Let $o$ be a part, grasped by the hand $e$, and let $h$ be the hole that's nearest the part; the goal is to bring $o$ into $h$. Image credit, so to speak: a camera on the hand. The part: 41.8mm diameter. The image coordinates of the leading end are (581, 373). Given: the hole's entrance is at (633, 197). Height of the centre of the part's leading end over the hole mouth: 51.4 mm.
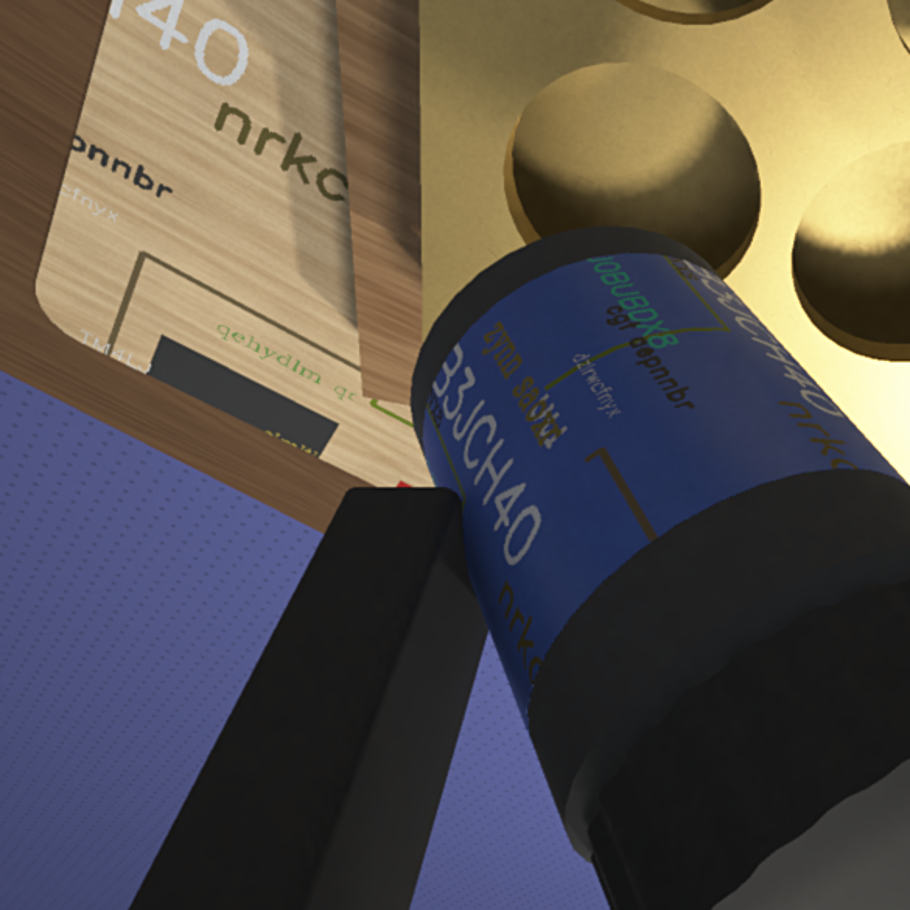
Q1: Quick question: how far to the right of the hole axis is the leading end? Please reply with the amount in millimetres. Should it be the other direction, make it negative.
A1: -0.3
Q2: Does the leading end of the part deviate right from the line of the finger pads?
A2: No
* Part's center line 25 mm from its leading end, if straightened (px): (541, 514)
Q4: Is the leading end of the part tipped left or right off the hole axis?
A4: Left
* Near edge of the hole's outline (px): (668, 71)
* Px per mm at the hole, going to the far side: 5.5
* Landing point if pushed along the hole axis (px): (631, 196)
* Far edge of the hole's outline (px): (603, 301)
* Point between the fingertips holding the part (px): (744, 555)
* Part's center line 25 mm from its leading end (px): (662, 504)
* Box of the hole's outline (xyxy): [503, 63, 760, 307]
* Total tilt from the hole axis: 29°
